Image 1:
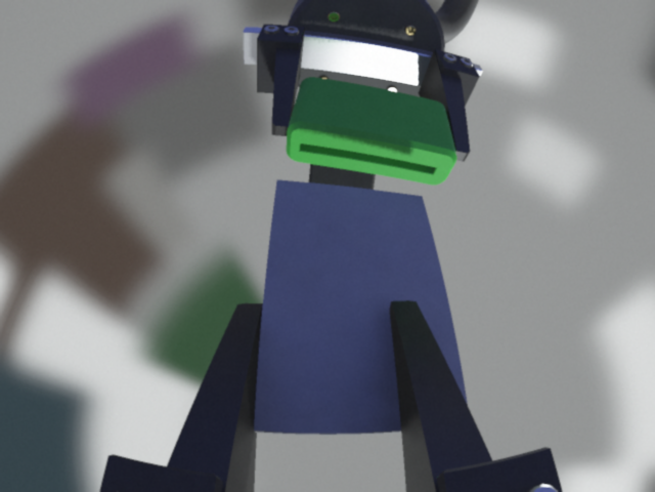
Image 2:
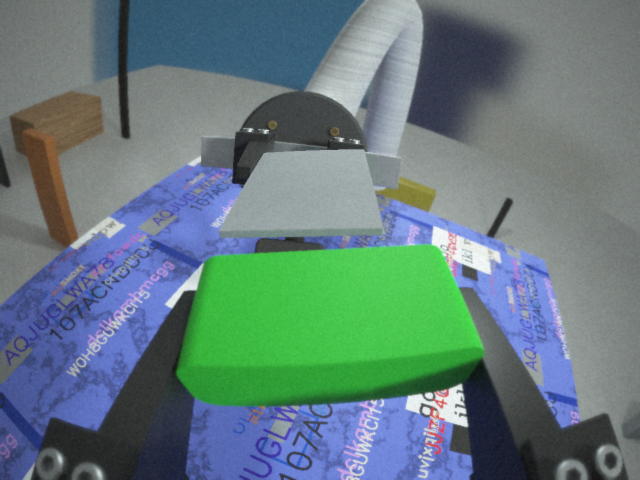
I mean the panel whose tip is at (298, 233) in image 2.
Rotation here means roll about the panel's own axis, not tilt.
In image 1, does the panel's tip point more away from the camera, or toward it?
away
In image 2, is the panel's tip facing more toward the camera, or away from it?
toward
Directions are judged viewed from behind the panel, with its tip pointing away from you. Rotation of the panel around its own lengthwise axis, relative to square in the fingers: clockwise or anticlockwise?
clockwise
